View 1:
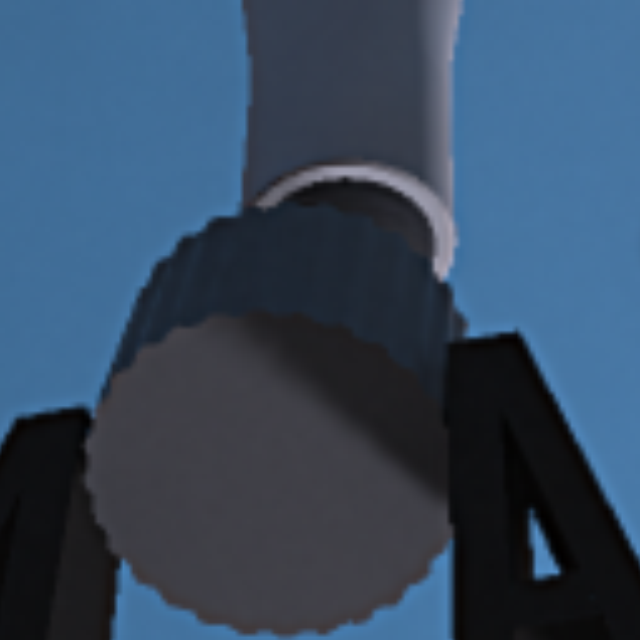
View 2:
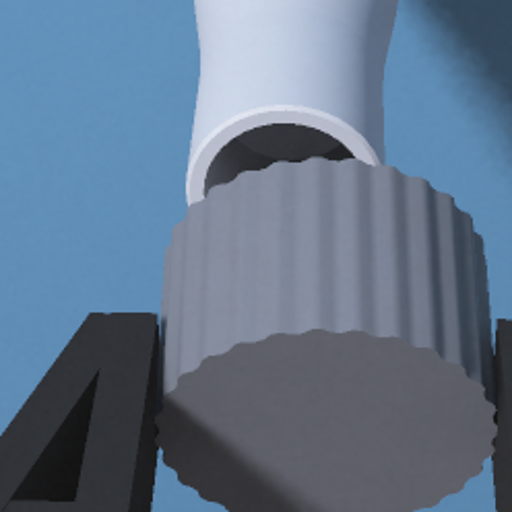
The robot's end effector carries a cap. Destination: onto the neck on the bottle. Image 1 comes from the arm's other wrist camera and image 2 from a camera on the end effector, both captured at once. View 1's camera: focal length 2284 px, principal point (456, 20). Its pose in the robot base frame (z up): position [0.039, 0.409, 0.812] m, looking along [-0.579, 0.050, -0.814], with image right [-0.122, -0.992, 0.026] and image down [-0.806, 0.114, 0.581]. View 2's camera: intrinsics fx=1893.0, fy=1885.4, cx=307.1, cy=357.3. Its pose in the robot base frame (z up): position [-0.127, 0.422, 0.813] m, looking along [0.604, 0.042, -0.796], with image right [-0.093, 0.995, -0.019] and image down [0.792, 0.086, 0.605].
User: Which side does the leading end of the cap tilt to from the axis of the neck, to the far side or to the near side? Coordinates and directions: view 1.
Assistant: Far side
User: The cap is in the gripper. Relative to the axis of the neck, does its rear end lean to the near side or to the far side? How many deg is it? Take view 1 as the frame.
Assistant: 14.3 degrees to the near side
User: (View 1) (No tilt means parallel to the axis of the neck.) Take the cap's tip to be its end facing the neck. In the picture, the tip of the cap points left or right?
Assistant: right
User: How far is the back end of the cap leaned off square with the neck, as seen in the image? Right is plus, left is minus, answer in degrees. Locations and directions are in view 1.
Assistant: -5.0°
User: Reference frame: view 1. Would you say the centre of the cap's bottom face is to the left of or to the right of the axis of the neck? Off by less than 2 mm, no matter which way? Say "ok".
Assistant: Left
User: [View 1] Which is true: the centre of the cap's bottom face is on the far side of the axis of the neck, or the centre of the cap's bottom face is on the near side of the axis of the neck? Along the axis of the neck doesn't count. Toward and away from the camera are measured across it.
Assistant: Far side
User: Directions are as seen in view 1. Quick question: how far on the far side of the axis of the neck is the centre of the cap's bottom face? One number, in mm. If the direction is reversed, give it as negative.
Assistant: 1
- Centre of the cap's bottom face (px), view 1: (299, 358)
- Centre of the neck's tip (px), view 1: (346, 246)
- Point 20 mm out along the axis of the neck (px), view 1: (341, 478)
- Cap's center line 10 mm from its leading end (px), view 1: (280, 445)
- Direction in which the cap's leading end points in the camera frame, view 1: [0.05, -0.36, 0.93]
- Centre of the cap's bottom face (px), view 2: (325, 268)
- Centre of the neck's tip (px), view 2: (285, 194)
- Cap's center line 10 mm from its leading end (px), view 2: (325, 390)
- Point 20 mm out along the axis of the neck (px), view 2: (276, 368)
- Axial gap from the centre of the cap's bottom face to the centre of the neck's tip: 9 mm
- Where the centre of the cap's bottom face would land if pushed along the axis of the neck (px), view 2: (326, 192)
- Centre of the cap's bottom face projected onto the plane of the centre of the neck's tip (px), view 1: (304, 256)
